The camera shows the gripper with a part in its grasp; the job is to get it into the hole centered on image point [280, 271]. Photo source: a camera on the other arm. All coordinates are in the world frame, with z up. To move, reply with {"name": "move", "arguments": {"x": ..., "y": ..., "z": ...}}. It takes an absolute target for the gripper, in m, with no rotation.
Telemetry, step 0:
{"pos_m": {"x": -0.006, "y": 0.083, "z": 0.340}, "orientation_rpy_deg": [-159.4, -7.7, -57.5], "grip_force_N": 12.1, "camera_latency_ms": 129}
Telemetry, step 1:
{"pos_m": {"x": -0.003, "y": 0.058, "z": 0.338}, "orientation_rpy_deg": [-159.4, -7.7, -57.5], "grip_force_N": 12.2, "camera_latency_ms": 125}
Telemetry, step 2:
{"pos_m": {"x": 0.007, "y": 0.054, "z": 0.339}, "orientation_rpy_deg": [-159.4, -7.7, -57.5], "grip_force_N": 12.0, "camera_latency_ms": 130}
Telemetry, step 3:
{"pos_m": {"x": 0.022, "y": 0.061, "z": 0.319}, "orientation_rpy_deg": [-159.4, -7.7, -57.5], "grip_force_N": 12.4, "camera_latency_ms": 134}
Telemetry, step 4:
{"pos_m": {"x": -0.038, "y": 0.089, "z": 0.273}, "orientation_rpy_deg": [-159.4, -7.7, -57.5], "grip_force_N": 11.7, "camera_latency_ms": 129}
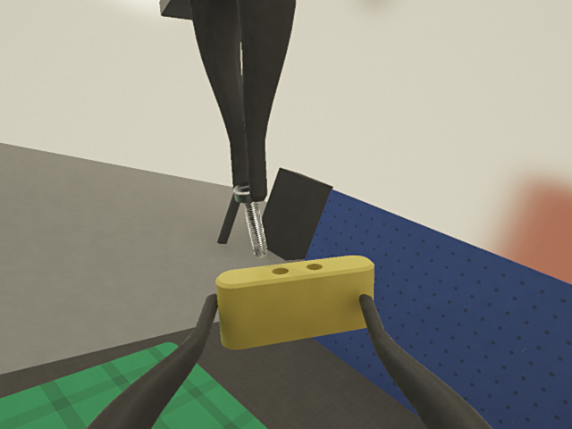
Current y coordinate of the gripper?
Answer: 0.089 m
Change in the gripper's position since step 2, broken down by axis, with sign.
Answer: {"x": -0.045, "y": 0.035, "z": -0.066}
